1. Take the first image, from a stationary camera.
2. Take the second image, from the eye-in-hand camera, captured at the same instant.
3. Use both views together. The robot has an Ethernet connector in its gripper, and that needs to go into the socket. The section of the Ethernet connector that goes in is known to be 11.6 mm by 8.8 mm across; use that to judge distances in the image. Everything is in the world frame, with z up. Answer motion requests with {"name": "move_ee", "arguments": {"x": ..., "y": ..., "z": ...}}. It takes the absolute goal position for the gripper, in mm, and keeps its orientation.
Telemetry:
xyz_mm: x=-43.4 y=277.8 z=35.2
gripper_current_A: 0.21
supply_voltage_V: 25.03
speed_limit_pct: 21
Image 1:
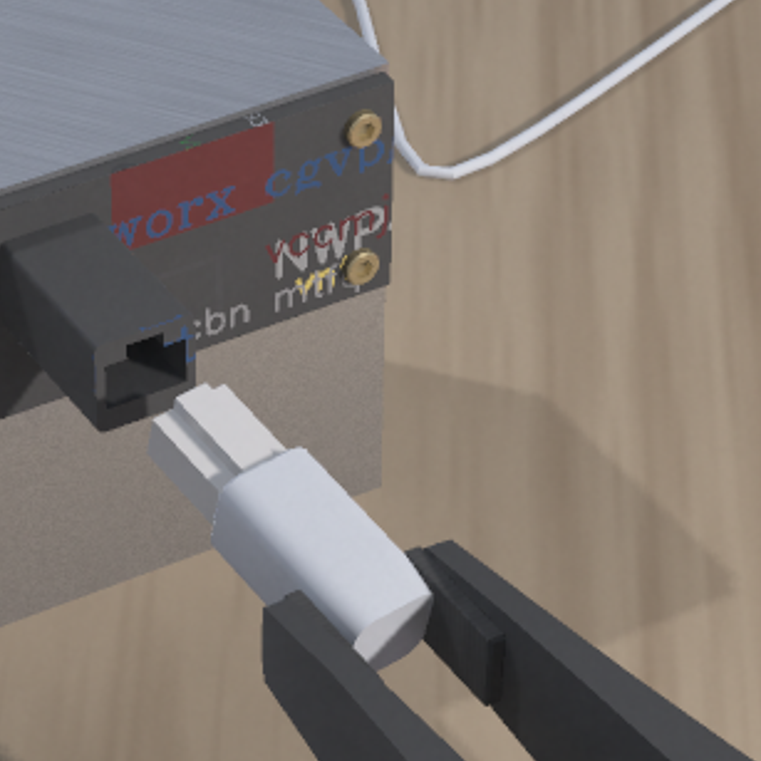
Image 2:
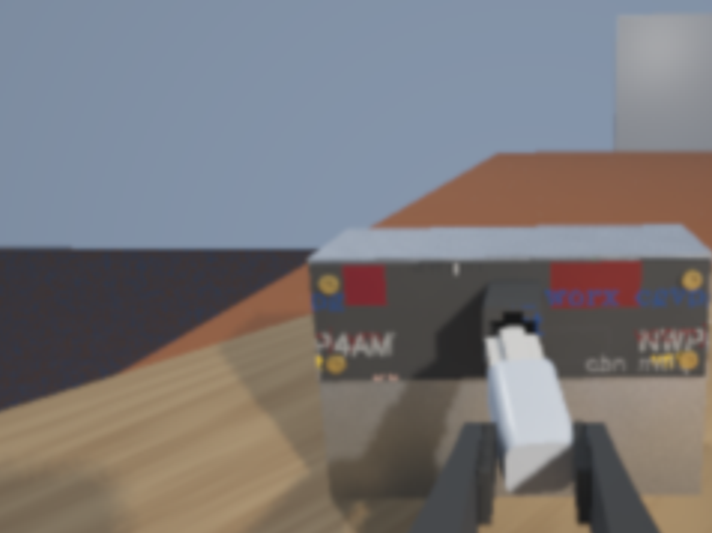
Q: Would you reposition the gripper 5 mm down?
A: {"name": "move_ee", "arguments": {"x": -43.4, "y": 277.8, "z": 30.2}}
